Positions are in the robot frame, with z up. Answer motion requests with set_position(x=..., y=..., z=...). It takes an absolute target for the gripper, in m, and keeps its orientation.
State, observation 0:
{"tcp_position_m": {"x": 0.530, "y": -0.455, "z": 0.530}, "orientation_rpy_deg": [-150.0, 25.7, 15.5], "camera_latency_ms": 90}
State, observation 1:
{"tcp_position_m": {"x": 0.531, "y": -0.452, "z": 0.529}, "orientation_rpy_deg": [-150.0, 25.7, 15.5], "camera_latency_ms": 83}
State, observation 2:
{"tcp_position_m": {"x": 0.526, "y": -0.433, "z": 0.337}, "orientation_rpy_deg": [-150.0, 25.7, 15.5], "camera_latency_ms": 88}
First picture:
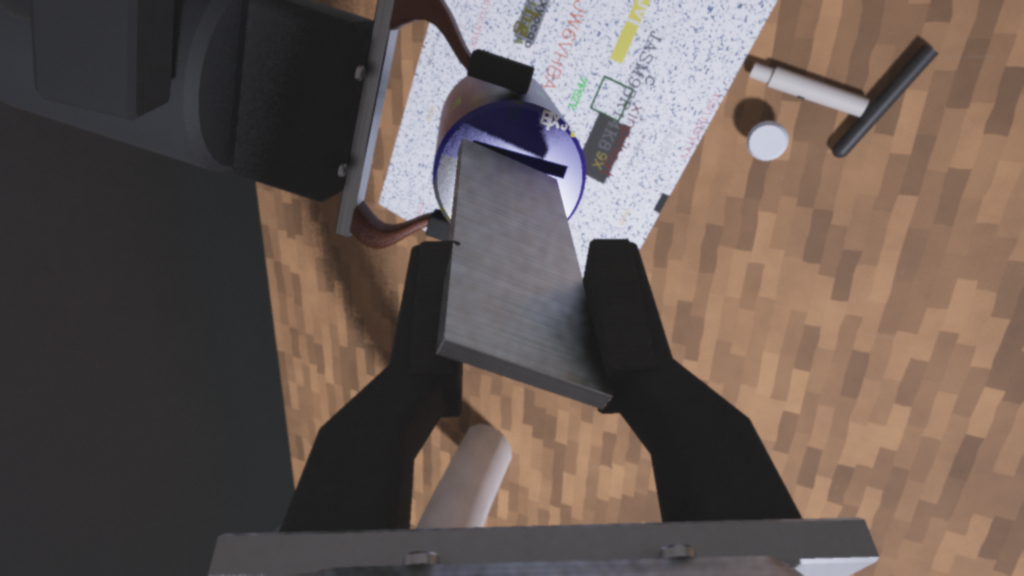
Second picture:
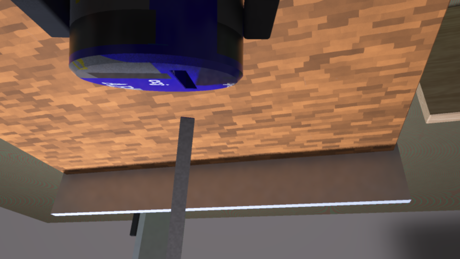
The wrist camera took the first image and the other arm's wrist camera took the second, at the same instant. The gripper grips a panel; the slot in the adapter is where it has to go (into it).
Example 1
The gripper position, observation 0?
{"x": 0.530, "y": -0.455, "z": 0.530}
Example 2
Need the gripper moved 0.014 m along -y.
set_position(x=0.526, y=-0.447, z=0.337)
